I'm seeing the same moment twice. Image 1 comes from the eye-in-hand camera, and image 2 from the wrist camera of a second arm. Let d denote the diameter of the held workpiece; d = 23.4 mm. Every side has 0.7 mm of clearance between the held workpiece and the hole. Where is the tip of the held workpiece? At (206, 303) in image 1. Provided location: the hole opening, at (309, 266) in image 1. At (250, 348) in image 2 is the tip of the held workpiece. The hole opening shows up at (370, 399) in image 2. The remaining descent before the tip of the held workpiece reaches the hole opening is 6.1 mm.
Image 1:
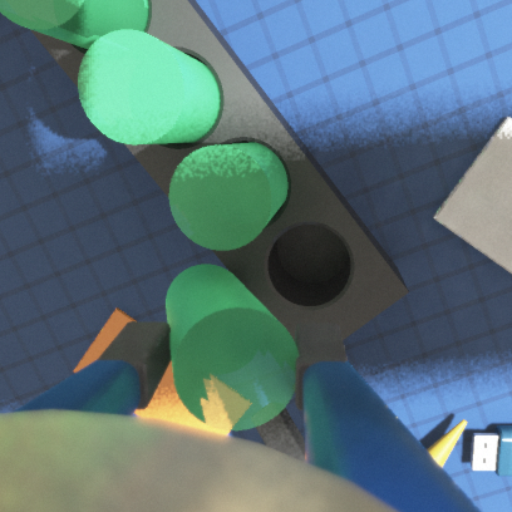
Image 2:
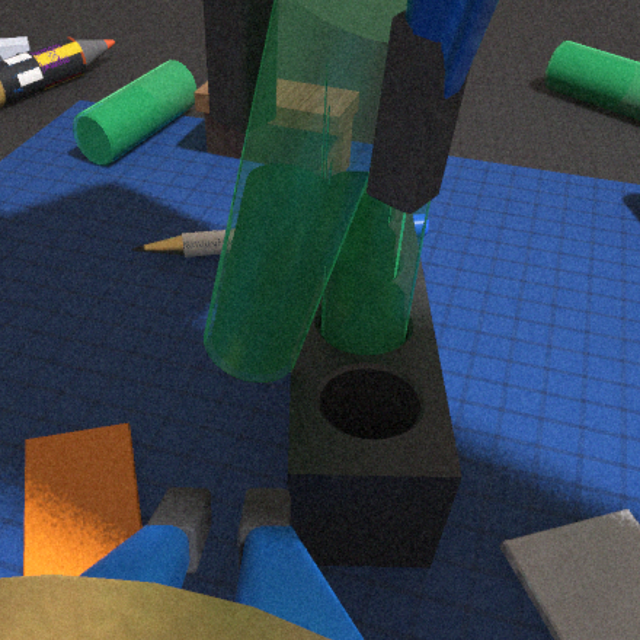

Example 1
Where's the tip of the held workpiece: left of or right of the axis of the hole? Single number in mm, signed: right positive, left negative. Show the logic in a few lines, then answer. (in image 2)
Tip at (250, 348), hole at (370, 399)
Gap along the axis ≈ 6.1 mm
Pushed straight in, it lands at (251, 367)
Its miss has a component of 120.2 px left
Scale that way ≈ 4.01 px/mm
Offset = 120.2 / 4.01 = 30.0 mm
Answer: -30.0

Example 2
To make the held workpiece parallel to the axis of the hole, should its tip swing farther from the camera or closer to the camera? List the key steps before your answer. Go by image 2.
If it were straight, the held workpiece would be seen about 51° from end-on
It's seen about 45° from end-on
Its back end leans 51 - 45 = 6° closer to the camera, so its tip points farther from the camera
Answer: Closer

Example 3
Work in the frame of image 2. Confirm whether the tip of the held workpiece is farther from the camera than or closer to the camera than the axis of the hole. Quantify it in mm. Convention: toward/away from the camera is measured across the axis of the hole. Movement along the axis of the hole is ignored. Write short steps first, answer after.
Tip at (250, 348), hole at (370, 399)
Gap along the axis ≈ 6.1 mm
Pushed straight in, it lands at (251, 367)
Its miss has a component of 27.4 px farther from the camera
Scale that way ≈ 2.73 px/mm
Offset = 27.4 / 2.73 = 10.0 mm
Answer: 10.0 mm farther

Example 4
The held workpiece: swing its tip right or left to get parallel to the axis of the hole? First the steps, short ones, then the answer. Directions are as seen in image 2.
Tip at (250, 348)
50 mm back along its center line: (308, 156)
If it were straight, that would be at (238, 130)
The difference has a component of 71.7 px right
At about 5.47 px/mm, that's 71.7 / 5.47 = 13.1 mm
Its back end leans asin(13.1 / 50) = 15° that way, so its tip points left
Answer: Right
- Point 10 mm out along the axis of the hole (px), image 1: (307, 273)
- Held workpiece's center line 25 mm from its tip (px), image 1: (213, 319)
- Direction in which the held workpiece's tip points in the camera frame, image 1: [-0.22, -0.21, 0.95]
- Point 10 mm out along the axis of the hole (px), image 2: (375, 367)
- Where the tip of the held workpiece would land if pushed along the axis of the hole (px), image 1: (210, 298)

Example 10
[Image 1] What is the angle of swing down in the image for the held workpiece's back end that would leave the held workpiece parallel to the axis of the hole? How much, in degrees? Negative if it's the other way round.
5

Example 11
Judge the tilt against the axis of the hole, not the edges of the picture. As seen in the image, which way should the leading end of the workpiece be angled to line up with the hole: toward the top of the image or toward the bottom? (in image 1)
top

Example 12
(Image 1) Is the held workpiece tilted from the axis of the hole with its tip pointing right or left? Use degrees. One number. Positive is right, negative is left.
-16

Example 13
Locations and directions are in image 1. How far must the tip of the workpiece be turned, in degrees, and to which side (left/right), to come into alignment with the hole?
16 degrees, right
